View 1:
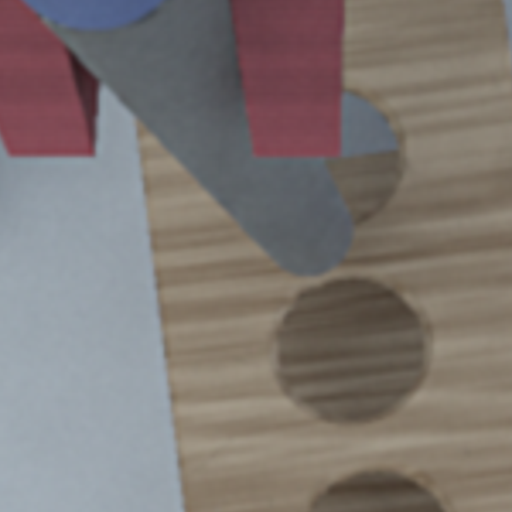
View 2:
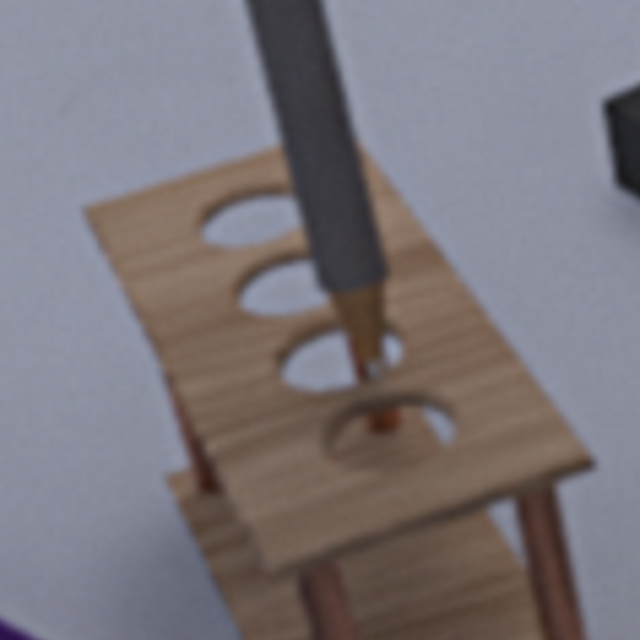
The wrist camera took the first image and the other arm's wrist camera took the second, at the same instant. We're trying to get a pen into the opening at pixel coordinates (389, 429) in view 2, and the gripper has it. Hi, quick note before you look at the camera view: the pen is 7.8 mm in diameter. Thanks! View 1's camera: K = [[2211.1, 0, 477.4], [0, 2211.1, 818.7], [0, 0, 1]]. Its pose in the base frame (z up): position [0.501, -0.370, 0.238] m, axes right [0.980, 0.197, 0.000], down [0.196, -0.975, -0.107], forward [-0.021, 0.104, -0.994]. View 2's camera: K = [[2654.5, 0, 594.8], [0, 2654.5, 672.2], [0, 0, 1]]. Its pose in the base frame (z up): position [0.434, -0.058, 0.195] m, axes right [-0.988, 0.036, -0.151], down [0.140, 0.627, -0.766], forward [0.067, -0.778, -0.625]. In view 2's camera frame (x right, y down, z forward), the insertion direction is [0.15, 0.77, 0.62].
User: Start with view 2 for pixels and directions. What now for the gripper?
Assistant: Swing the pen's back end 15° towards the camera, pivoting on its bottom. Shift the pen 8.9 mm towards the camera. Then slide it straight in.
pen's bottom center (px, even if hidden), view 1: (317, 244)
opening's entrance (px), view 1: (324, 152)
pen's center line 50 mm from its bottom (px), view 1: (262, 166)
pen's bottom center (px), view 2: (379, 384)
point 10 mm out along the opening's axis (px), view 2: (369, 349)
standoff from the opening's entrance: 0.2 mm
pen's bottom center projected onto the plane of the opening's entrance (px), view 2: (380, 386)
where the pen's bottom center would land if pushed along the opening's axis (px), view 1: (317, 245)
